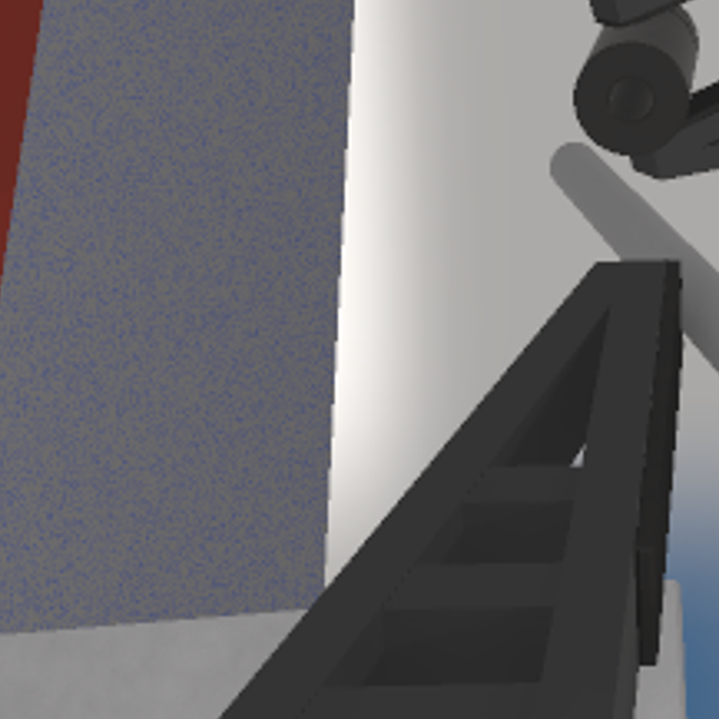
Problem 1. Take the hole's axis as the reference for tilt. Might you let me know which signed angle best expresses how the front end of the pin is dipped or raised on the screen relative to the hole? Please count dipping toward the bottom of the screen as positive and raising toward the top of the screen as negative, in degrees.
+2°
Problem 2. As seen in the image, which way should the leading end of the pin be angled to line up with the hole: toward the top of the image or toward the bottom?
top
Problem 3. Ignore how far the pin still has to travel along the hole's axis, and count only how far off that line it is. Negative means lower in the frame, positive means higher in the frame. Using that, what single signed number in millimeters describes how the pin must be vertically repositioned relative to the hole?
-1.0 mm
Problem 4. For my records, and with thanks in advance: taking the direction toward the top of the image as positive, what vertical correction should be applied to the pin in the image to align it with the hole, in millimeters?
-1.0 mm
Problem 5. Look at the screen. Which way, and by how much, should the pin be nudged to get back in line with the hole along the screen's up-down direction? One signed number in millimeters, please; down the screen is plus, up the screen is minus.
+1.0 mm
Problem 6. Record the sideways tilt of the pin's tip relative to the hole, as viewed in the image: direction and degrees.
Left, 18°
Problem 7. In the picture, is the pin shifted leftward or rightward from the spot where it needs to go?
It's shifted leftward.
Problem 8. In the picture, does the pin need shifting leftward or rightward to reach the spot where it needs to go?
It needs shifting rightward.
